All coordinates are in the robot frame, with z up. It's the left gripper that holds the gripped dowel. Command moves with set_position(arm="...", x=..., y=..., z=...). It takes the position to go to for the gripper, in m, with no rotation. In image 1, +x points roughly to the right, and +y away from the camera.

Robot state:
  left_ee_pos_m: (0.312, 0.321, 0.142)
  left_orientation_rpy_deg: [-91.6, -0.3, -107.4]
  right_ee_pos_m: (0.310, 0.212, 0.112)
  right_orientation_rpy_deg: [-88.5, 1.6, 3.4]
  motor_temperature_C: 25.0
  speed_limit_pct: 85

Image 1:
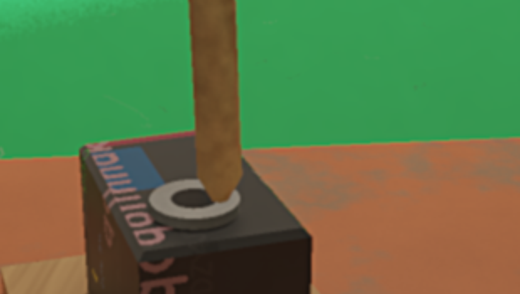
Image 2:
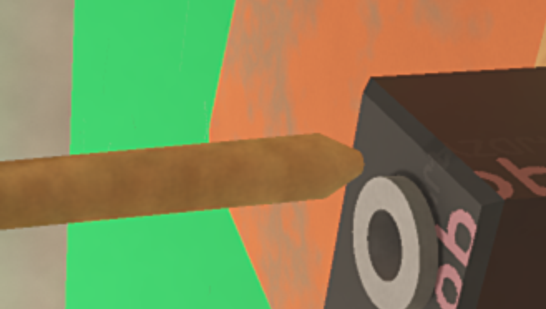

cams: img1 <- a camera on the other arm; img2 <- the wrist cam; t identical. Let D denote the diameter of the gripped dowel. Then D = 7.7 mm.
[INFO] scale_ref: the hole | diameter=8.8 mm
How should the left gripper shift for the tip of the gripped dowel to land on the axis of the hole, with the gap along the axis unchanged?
set_position(arm="left", x=0.308, y=0.331, z=0.142)
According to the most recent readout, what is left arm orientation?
[-91.6, -0.3, -107.4]
